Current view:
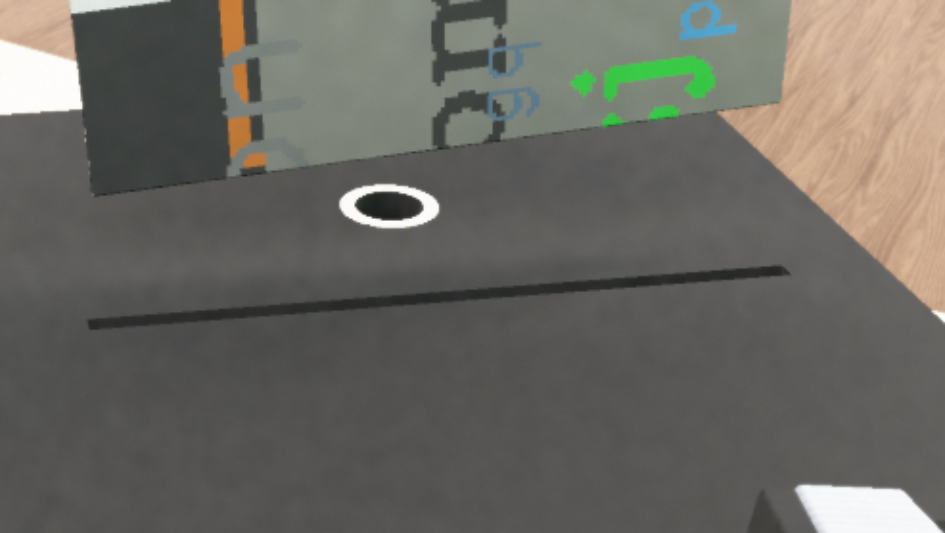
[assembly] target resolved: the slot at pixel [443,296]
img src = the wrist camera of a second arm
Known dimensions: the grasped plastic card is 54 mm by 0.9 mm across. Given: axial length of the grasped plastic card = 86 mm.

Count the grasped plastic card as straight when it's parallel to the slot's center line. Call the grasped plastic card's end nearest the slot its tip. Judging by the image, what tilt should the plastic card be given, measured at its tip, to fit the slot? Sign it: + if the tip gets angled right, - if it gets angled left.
-6°

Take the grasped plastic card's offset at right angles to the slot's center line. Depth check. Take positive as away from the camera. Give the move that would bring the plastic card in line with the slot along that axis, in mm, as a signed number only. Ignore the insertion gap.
-8.1

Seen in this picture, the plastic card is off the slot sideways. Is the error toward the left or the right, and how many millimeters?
Toward the left, 1.7 mm

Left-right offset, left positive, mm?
1.7 mm

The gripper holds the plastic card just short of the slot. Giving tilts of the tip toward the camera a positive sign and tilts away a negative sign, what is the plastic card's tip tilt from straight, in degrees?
+3°
